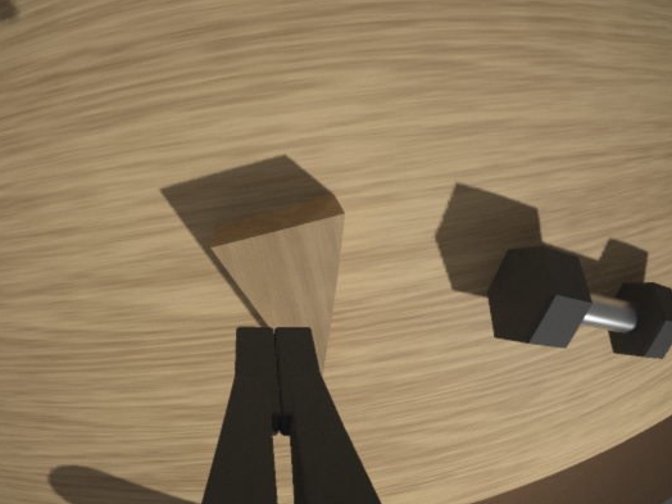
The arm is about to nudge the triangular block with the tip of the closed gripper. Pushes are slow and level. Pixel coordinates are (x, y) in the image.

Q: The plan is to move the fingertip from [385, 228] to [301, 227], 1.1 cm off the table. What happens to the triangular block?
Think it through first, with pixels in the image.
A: In the image, it goes mostly left.
The center of mass is at [292, 281].
The push's line passes above the center of mass.
Pushing left, above the center of mass, turns it counterclockwise.
Answer: It slides, and turns counterclockwise by about 30° (seen from above).
